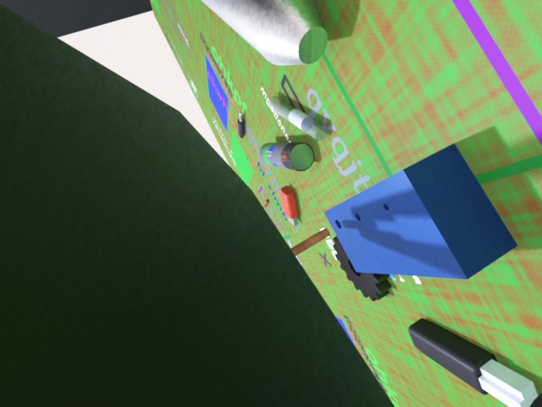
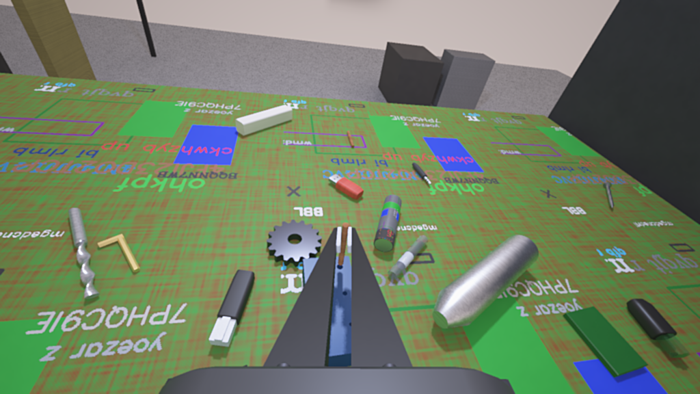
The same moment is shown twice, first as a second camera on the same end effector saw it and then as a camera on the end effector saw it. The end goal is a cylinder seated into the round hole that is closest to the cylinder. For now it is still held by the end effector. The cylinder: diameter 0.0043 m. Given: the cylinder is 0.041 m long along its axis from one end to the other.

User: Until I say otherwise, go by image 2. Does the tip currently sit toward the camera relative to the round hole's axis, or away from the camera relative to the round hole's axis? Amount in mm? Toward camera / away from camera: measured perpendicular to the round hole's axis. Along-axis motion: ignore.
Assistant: Toward, 2.3 mm
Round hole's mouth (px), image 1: [338, 224]
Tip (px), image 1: [327, 231]
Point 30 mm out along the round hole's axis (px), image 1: [287, 251]
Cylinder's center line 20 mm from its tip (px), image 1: [293, 251]
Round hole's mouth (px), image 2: [339, 266]
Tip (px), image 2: [340, 262]
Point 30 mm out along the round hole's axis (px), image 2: [345, 241]
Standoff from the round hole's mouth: 7.8 mm
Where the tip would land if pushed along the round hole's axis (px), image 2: [339, 269]
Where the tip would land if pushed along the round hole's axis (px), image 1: [340, 224]
